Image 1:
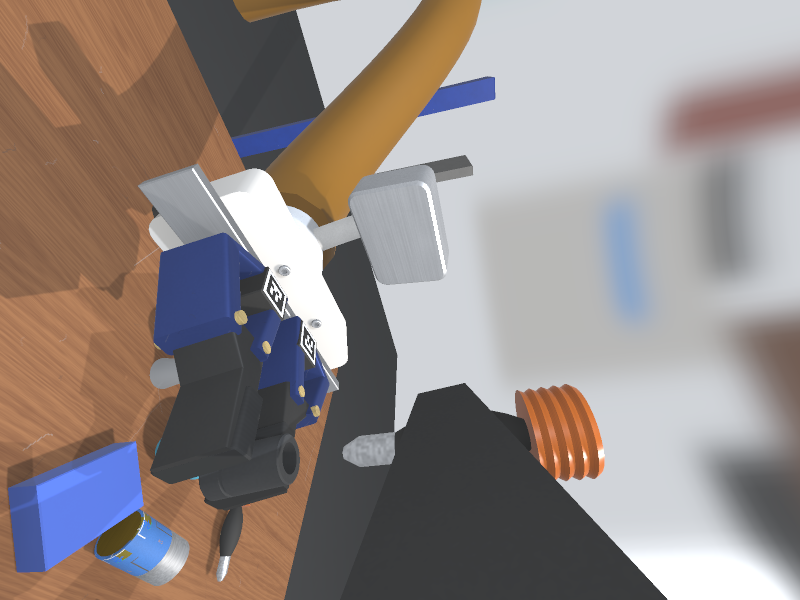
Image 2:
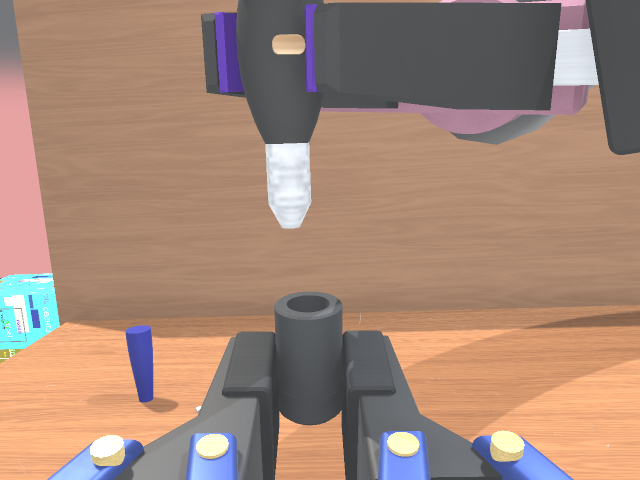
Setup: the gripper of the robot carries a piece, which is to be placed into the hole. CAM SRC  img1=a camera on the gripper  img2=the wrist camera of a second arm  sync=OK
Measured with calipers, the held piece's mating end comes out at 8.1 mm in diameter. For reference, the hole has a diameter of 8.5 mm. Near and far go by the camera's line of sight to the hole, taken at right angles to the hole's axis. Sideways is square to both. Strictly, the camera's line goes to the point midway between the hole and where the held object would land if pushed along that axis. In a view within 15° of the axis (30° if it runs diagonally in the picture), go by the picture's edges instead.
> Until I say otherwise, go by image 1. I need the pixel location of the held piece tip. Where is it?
[344, 452]
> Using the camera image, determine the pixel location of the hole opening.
[289, 458]
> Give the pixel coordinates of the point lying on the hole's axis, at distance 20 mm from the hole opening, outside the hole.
[355, 443]
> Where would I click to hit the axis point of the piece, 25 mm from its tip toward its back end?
[430, 444]
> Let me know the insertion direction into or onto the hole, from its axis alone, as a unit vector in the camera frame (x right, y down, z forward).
[-0.97, 0.24, 0.07]
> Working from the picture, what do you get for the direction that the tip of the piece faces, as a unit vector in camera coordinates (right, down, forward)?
[-0.98, 0.17, 0.14]
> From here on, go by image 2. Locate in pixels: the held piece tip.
[290, 227]
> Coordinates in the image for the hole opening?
[308, 303]
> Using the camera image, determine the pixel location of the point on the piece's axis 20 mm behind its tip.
[286, 119]
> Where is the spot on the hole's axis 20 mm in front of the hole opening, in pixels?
[305, 204]
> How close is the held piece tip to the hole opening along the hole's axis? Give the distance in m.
0.0156 m
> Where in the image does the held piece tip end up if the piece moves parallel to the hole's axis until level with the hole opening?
[293, 302]
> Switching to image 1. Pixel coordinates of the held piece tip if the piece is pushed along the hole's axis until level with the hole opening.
[294, 463]
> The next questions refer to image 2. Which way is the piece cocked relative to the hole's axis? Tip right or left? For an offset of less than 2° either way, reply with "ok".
ok
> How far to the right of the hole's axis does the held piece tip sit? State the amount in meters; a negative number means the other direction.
-0.0029
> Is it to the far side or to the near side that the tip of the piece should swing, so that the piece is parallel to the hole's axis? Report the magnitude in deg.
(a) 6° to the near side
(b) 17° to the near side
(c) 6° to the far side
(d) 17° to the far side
c
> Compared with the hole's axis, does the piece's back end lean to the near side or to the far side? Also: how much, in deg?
far side, 6°
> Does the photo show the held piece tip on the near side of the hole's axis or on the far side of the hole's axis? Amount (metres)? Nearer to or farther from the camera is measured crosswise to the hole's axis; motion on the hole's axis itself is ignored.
far side, 0.0006 m
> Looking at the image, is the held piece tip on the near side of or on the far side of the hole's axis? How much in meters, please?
far side, 0.0006 m
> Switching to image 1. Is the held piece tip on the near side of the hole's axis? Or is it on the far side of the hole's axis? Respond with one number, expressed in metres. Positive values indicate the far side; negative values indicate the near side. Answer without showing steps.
0.0024
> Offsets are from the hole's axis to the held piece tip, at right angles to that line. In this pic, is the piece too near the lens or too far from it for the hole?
Too far
